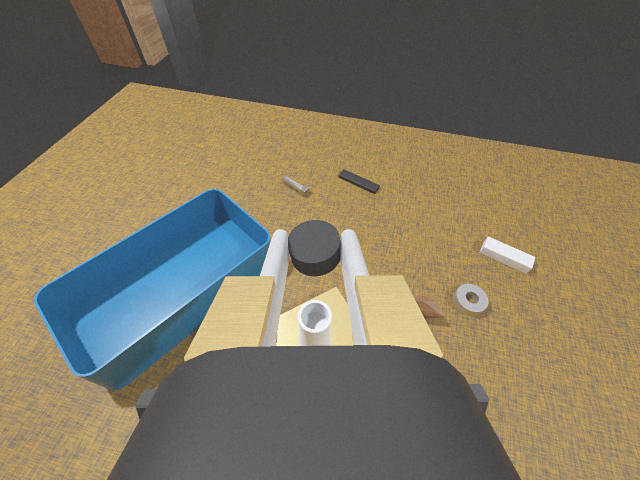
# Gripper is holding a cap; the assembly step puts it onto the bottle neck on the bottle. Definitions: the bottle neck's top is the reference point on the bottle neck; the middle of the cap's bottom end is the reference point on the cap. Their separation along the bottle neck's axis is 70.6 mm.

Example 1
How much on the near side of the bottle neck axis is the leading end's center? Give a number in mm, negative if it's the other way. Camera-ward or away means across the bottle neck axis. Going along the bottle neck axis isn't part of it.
-9.5
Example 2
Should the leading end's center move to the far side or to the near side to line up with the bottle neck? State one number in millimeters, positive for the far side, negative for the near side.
-9.5
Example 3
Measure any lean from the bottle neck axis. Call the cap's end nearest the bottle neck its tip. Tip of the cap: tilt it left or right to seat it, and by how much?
Left by 6°
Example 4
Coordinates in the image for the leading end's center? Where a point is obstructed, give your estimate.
(316, 254)
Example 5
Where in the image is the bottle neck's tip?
(314, 315)
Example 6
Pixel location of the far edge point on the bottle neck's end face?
(314, 300)
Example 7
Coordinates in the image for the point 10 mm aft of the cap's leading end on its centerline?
(314, 245)
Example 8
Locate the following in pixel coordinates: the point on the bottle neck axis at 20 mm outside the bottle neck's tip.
(314, 304)
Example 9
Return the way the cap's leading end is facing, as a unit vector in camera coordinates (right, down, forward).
[0.08, 0.60, 0.79]
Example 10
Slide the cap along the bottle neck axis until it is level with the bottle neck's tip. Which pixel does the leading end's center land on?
(315, 304)
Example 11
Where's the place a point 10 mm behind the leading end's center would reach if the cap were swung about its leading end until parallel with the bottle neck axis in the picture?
(316, 245)
